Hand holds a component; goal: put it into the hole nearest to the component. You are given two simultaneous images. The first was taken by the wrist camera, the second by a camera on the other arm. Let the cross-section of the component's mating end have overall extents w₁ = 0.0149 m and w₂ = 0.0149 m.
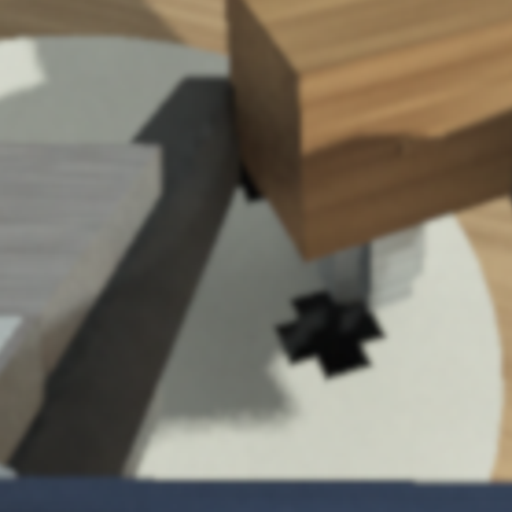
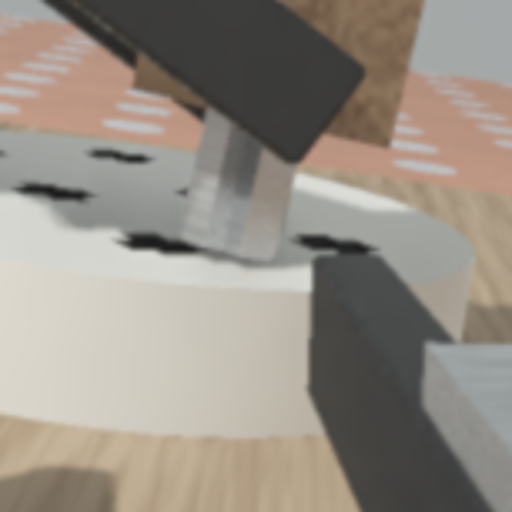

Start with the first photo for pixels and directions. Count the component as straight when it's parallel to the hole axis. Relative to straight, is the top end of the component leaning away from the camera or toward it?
It leans 6 degrees away from the camera.

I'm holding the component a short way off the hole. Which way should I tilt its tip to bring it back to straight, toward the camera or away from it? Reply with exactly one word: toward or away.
away

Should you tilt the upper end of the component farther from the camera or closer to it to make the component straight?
closer

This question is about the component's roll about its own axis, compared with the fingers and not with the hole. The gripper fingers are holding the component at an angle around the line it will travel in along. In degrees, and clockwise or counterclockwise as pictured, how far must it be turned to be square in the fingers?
26 degrees, clockwise

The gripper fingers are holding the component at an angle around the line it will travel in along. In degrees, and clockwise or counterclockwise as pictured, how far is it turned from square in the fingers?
26 degrees, counterclockwise

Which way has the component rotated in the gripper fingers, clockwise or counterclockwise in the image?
Counterclockwise

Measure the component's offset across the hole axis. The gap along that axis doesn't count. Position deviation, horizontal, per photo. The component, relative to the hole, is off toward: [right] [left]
Right

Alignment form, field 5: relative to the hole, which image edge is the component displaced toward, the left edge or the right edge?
Right edge

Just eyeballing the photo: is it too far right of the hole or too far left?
It's too far right.

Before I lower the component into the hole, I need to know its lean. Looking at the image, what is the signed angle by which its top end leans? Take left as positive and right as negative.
6°

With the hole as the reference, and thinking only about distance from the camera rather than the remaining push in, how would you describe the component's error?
Further from the camera than the target

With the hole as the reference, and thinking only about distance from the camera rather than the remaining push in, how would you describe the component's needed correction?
Closer to the camera

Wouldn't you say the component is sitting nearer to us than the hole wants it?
No
